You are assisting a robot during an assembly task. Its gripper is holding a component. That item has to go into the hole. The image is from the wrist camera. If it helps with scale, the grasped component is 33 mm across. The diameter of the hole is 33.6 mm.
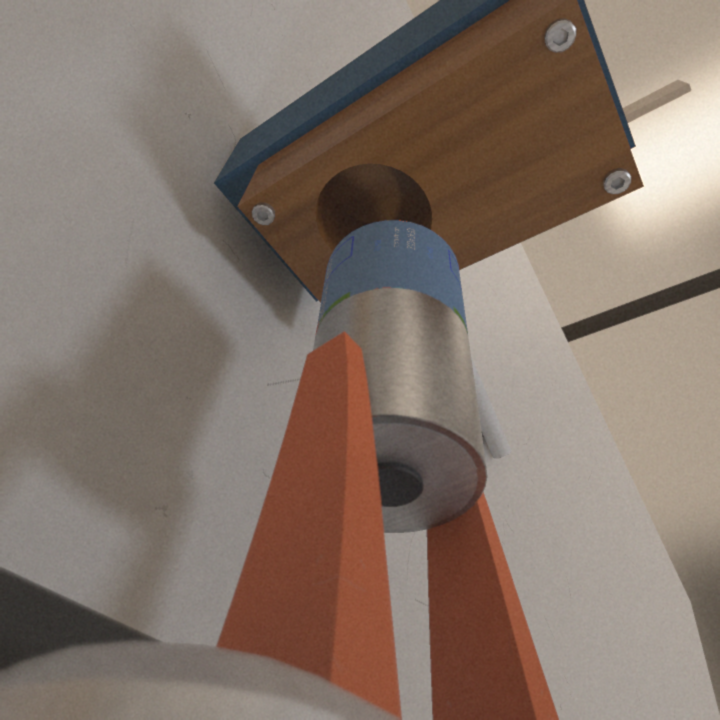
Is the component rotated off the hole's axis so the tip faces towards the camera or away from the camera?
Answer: Away

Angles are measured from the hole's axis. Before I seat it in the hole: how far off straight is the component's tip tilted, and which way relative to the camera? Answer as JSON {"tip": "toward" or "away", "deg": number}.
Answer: {"tip": "away", "deg": 3}

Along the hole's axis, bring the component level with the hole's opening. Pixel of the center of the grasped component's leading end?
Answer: (399, 217)

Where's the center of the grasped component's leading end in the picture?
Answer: (392, 279)

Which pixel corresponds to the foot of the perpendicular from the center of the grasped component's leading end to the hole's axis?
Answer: (362, 281)

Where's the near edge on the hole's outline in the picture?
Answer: (380, 164)

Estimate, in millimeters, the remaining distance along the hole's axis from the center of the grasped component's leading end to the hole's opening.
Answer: 29.8 mm

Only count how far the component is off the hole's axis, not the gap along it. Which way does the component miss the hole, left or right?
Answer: right

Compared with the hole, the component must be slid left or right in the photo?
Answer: Left

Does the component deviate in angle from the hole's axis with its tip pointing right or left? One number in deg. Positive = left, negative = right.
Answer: 3

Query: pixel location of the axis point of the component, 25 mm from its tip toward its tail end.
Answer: (391, 345)

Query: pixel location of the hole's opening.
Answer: (373, 219)

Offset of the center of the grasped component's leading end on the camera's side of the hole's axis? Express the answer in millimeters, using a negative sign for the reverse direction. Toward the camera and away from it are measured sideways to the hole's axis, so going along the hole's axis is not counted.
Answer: 1.9

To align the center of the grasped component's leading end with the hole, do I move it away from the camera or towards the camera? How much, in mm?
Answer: 1.9 mm away

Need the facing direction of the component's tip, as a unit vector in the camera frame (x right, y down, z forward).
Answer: [0.04, -0.67, 0.74]

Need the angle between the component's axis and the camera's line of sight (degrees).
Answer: 34

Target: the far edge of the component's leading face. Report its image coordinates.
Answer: (384, 330)
